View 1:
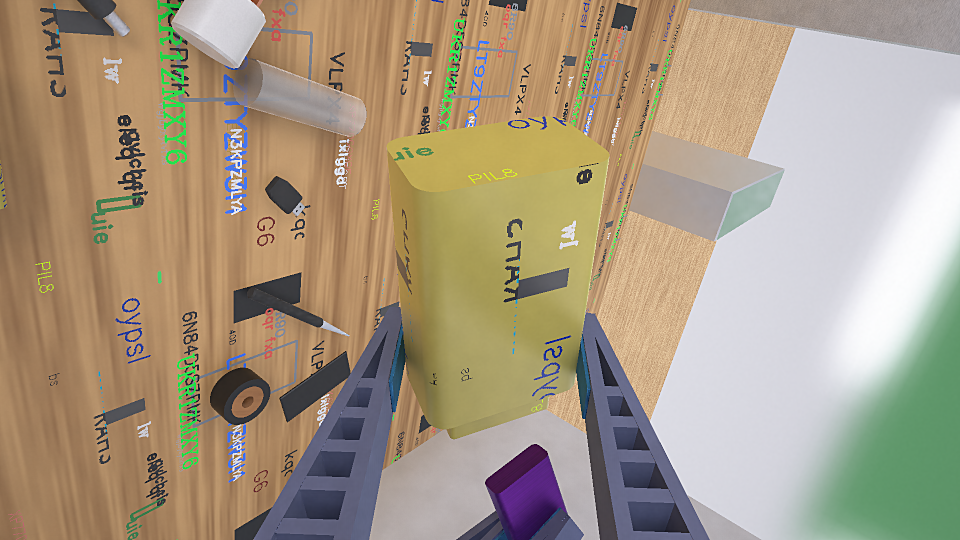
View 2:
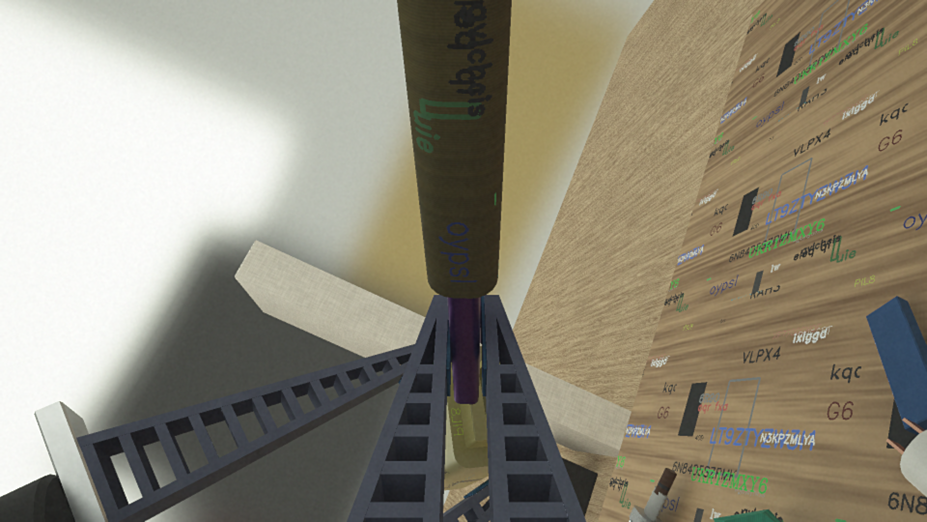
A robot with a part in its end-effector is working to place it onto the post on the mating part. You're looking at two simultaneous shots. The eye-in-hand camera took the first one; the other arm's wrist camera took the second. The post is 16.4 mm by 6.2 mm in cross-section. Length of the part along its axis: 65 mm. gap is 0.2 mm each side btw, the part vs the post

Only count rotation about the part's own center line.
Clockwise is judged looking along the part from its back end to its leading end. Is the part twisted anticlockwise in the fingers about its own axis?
yes
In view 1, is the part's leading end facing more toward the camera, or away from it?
away
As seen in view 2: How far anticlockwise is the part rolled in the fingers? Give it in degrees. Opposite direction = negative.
-25
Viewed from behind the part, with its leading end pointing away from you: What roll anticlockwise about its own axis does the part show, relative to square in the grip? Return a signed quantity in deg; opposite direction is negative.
25
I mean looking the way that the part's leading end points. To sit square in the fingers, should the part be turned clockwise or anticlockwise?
clockwise
